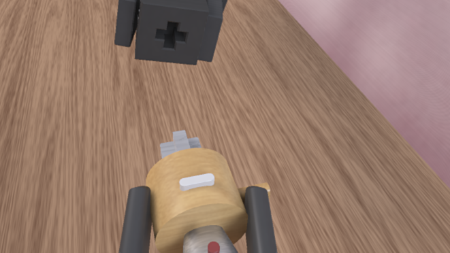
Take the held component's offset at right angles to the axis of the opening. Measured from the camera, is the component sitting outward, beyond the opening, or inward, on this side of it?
Outward

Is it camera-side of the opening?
No.

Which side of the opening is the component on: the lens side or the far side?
the far side

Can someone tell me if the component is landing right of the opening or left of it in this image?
It's landing left of it.

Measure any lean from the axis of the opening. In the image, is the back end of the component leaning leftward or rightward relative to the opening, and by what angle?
Rightward, 7°

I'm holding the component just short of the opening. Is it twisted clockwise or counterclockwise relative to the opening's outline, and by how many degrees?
Counterclockwise, 11 degrees.

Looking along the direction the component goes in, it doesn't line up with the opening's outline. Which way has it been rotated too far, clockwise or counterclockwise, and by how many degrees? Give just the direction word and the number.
counterclockwise 11
